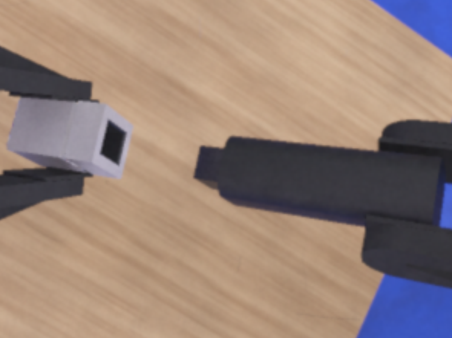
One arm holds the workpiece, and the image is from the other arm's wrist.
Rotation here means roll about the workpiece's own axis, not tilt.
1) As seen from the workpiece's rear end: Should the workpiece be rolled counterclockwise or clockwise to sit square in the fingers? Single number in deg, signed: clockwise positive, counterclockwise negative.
15
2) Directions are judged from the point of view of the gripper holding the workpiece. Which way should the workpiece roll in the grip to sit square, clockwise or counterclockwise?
clockwise
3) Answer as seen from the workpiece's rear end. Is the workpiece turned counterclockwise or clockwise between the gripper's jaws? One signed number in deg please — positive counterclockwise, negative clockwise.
15
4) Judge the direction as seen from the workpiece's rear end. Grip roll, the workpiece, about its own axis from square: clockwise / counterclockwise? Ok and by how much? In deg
counterclockwise, 15 degrees
